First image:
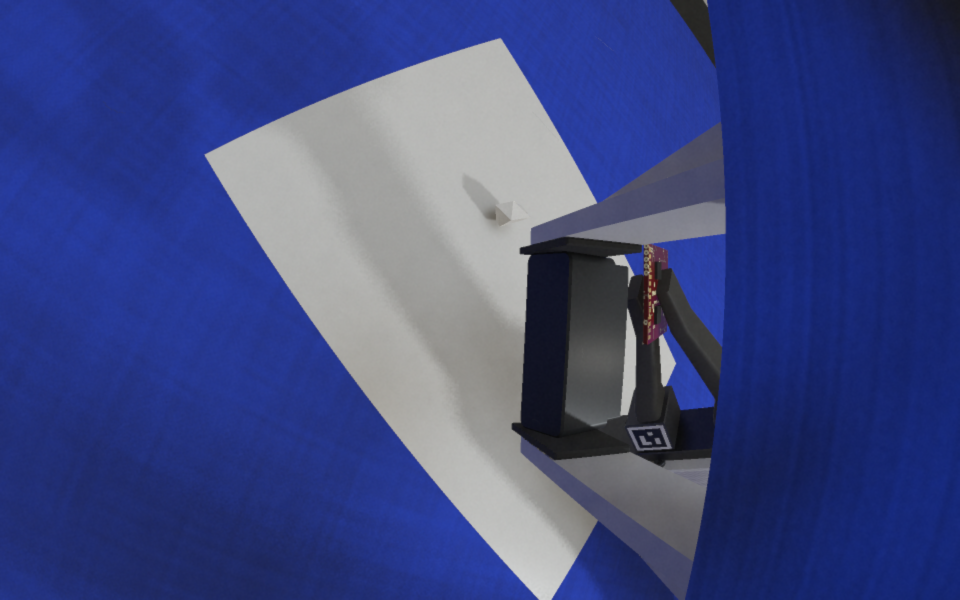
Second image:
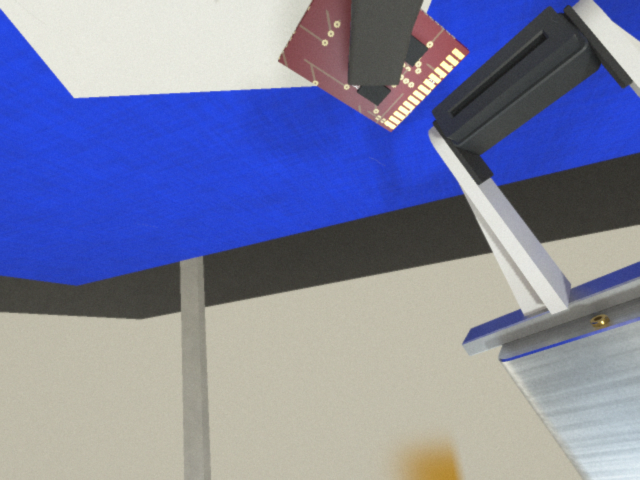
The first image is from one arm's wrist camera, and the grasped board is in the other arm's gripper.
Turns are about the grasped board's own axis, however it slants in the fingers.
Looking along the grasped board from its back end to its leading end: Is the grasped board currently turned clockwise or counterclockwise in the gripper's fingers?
Counterclockwise
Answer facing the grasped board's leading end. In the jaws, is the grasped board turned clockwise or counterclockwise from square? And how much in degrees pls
Clockwise, 11 deg
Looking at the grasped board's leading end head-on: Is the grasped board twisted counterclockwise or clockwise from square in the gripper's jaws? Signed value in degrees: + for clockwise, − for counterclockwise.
11
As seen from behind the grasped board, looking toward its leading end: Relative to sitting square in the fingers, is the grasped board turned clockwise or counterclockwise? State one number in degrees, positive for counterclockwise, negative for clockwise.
11
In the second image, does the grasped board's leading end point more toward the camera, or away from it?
Away
